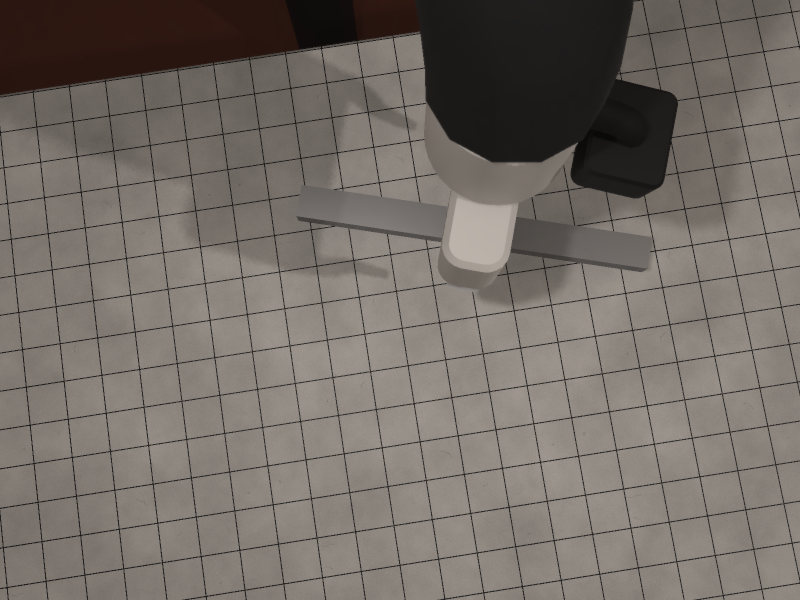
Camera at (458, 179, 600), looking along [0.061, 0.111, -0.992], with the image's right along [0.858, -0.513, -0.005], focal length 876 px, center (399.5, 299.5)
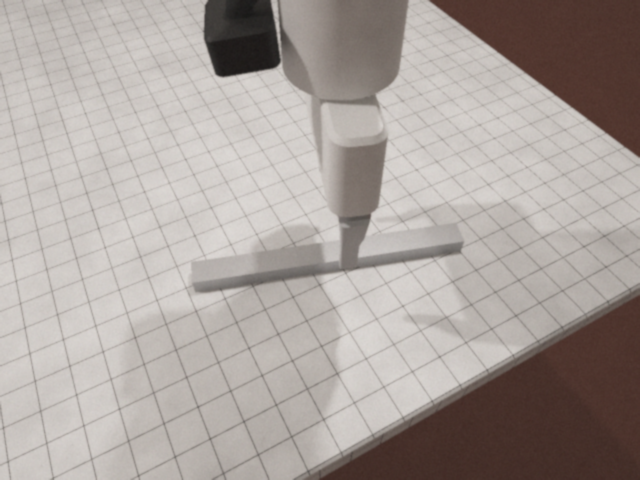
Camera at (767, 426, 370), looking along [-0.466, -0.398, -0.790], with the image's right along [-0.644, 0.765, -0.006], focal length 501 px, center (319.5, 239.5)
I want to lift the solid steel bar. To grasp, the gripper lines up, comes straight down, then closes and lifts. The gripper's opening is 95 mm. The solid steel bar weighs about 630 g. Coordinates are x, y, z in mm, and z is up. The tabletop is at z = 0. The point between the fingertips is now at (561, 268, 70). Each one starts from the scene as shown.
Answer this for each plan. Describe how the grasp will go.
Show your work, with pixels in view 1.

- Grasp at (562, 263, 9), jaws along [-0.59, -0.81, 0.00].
Open fingertips: (467, 297) and (477, 161)
Their height above the table: 9 mm
Way in: clear.
The fingers overlap it by 7 mm from their tips.
Width at the pads: 22 mm
Once gripped, the pads press on it head-on.
Weight: about 630 g
Center of mass: (472, 228), 0 mm horizontally from the middle of where it's gripped
The pads can hold that.
Answer: It's held firmly, and lifts cleanly.

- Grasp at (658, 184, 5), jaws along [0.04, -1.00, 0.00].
Open fingertips: (610, 198) and (690, 312)
Their height above the table: 5 mm
Way in: clear.
The fingers overlap it by 10 mm from their tips.
They meet a corner or a slope.
That's too steep for friction to hold.
Answer: It slips out as the fingers close.

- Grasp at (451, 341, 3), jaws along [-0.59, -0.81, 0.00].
Open fingertips: (269, 283) and (283, 150)
Their height above the table: 3 mm
Way in: clear.
Between the pads: nothing. They close 9 mm to the side of it.
Answer: The fingers miss it, and close on air.

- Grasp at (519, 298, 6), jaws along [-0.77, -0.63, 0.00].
Open fingertips: (369, 282) and (416, 155)
Their height above the table: 6 mm
Way in: clear.
The fingers overlap it by 9 mm from their tips.
Width at the pads: 23 mm
Once gripped, the pads press on it about 10° from head-on.
Weight: about 630 g
Center of mass: (472, 228), 55 mm horizontally from the middle of where it's gripped
That's more twist than the pads can resist.
Answer: It swings in the fingers, since they grip too far from its center of mass.

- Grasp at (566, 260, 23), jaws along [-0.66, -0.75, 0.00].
Open fingertips: (468, 294) and (492, 157)
Their height above the table: 23 mm
Way in: clear.
Between the pads: nothing. They close 8 mm short of it.
Answer: The fingers miss it, and close on air.

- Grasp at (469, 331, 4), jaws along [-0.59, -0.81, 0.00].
Open fingertips: (299, 282) and (313, 149)
Their height above the table: 4 mm
Way in: clear.
The fingers overlap it by 11 mm from their tips.
Width at the pads: 22 mm
Once gripped, the pads press on it head-on.
Weight: about 630 g
Center of mass: (472, 228), 116 mm horizontally from the middle of where it's gripped
That's more twist than the pads can resist.
Answer: It swings in the fingers, since they grip too far from its center of mass.

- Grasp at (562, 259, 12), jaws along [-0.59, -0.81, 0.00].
Open fingertips: (469, 300) and (480, 164)
Their height above the table: 12 mm
Way in: clear.
The fingers overlap it by 3 mm from their tips.
Width at the pads: 22 mm
Once gripped, the pads press on it head-on.
Weight: about 630 g
Center of mass: (472, 228), 2 mm horizontally from the middle of where it's gripped
The pads can hold that.
Answer: It's held firmly, and lifts cleanly.

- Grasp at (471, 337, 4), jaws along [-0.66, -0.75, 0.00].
Open fingertips: (290, 272) and (316, 141)
Their height above the table: 4 mm
Way in: clear.
The fingers overlap it by 12 mm from their tips.
Width at the pads: 21 mm
Once gripped, the pads press on it head-on.
Weight: about 630 g
Center of mass: (472, 228), 118 mm horizontally from the middle of where it's gripped
That's more twist than the pads can resist.
Answer: It swings in the fingers, since they grip too far from its center of mass.
